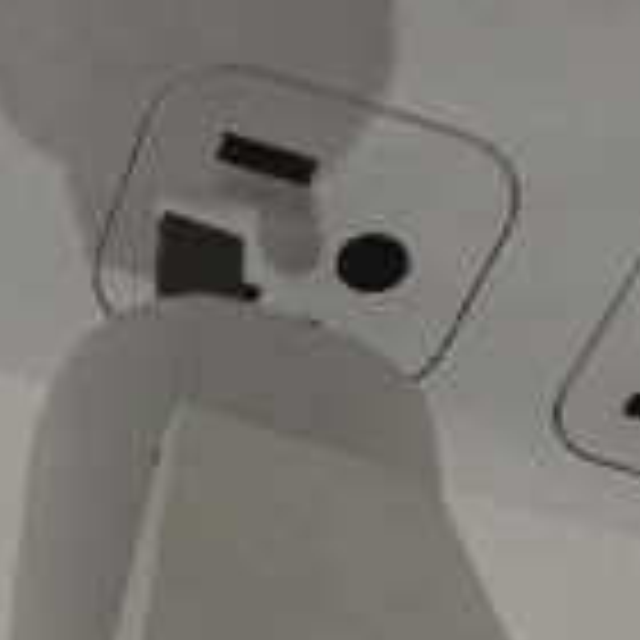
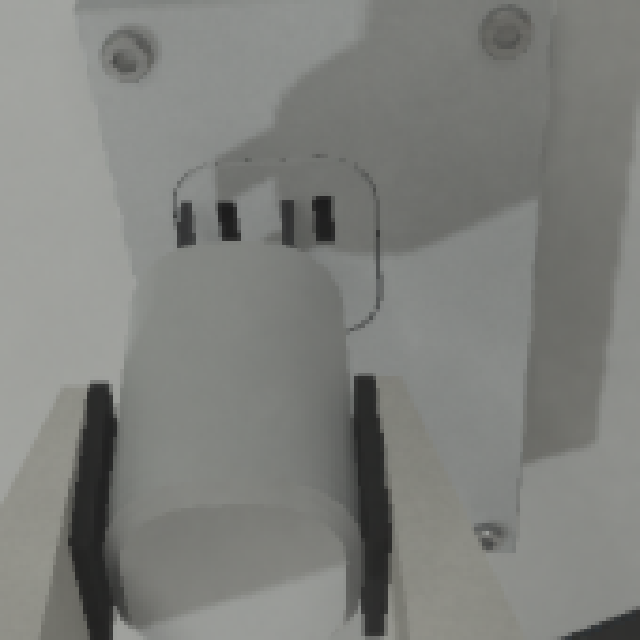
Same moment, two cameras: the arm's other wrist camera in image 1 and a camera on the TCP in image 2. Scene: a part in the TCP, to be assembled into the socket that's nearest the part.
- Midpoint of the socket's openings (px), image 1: (302, 243)
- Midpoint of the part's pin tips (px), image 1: (231, 315)
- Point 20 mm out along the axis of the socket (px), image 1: (305, 417)
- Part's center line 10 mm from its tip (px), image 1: (231, 395)
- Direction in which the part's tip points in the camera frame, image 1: [-0.02, -0.72, 0.70]
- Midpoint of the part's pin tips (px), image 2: (239, 252)
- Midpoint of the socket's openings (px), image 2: (280, 253)
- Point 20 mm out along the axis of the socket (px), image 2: (272, 351)
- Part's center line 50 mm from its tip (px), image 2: (235, 543)
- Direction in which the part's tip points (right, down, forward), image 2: [-0.02, -0.72, 0.70]
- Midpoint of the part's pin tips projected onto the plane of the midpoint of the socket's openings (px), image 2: (242, 230)
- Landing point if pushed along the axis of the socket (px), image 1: (232, 274)
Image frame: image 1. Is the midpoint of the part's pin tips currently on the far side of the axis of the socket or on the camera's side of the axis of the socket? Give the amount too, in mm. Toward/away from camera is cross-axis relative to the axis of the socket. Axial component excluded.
Far side, 3.1 mm
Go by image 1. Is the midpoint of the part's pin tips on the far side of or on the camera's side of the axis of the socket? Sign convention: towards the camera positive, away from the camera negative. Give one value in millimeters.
-3.1
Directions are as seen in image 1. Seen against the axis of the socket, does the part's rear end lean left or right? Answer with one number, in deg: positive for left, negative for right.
-1
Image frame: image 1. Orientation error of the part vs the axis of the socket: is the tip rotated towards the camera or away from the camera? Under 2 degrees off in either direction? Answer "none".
Away
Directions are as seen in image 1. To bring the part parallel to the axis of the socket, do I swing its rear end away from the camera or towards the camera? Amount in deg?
Away, 4 degrees
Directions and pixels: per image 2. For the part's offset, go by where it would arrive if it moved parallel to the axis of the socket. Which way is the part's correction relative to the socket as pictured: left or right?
Right
